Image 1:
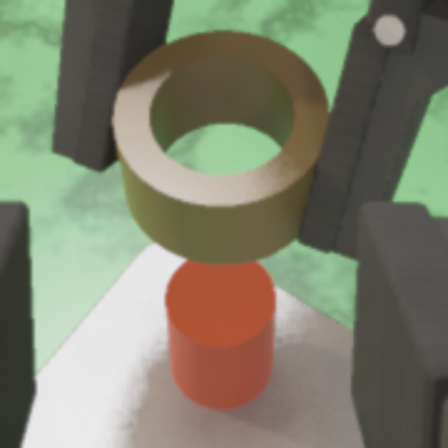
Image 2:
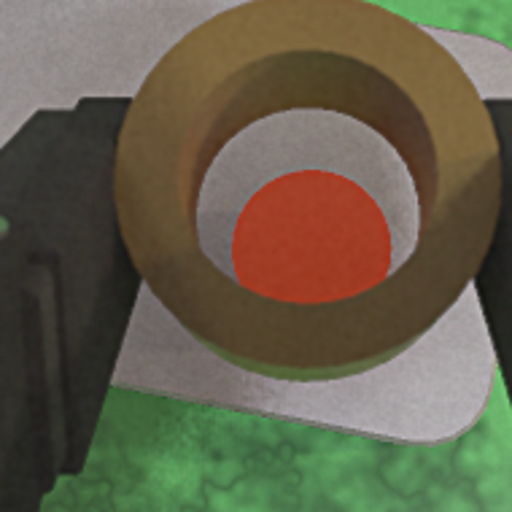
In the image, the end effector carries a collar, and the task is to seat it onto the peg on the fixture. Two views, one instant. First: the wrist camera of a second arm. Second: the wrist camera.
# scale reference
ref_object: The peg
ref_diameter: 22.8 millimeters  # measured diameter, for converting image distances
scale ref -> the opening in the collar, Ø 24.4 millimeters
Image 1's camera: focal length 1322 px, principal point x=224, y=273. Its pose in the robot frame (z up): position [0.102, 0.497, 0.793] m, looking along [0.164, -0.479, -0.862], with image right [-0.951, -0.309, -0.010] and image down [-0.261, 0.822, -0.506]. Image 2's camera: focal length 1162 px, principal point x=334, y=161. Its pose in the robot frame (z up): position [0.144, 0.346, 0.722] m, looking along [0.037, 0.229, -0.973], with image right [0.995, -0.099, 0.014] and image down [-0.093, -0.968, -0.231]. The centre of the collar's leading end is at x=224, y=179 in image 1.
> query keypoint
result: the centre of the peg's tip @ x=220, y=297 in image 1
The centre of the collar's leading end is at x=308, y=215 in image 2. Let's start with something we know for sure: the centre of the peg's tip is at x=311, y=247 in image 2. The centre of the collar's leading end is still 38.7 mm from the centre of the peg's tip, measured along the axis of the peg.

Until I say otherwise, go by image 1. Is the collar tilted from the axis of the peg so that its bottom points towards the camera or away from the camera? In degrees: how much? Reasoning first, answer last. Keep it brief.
If it were straight, the collar would be seen about 35° from end-on
It's seen about 34° from end-on
Its top leans 35 - 34 = 1° towards the camera, so its bottom points away from the camera
So: away, 1°
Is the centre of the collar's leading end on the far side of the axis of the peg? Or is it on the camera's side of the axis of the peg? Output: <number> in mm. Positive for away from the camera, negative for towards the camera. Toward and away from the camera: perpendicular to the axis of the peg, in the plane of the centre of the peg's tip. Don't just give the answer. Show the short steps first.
Bottom at x=224, y=179, peg at x=220, y=297
Gap along the axis ≈ 38.7 mm
Pushed straight on, it lands at x=226, y=287
Its miss has a component of 9.8 px away from the camera
Scale that way ≈ 4.26 px/mm
Offset = 9.8 / 4.26 = 2.3 mm
So: 2.3
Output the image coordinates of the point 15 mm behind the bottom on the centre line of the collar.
x=222, y=130
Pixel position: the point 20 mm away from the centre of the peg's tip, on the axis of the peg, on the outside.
x=218, y=245
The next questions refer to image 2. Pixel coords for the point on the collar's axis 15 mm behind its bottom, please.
x=308, y=183
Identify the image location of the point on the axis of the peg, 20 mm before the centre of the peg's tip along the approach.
x=311, y=222
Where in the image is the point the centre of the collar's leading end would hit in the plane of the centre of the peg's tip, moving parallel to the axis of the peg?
x=310, y=266
